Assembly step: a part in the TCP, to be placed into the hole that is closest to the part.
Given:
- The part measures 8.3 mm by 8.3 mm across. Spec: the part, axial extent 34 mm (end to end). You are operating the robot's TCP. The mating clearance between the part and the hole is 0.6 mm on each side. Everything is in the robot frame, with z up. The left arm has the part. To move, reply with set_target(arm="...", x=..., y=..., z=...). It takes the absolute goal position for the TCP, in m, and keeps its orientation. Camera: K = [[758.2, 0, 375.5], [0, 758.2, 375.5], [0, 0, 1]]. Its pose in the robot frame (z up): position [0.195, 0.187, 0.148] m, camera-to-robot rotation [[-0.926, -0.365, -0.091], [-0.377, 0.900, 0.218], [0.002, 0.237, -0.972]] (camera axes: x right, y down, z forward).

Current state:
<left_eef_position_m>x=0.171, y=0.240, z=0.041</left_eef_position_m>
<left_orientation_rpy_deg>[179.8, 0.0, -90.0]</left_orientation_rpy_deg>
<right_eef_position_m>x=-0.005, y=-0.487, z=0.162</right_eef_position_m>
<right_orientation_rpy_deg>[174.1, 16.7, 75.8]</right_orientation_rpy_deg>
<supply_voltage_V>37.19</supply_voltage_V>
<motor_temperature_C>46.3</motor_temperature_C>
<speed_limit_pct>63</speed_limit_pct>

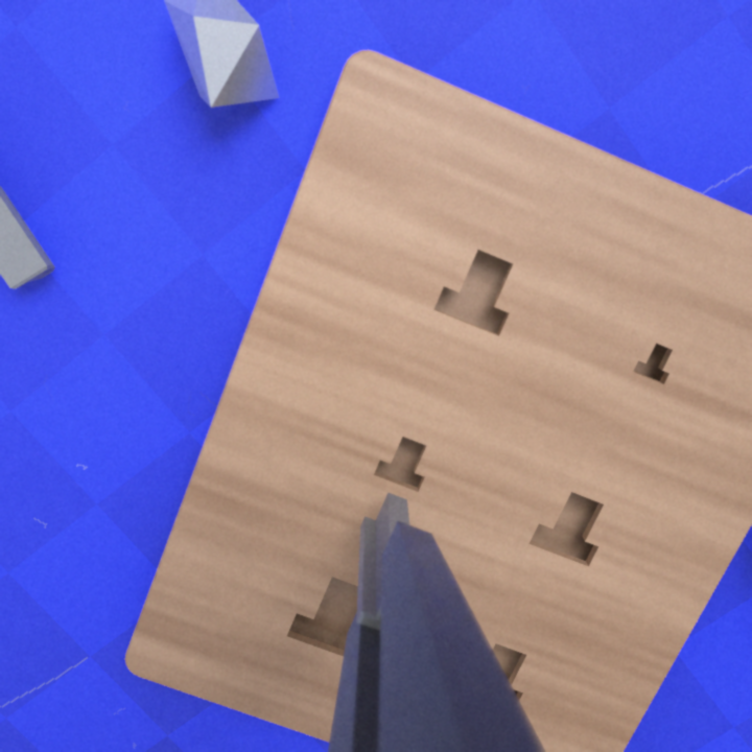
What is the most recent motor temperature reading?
46.3 C
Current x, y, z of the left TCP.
x=0.171, y=0.240, z=0.041
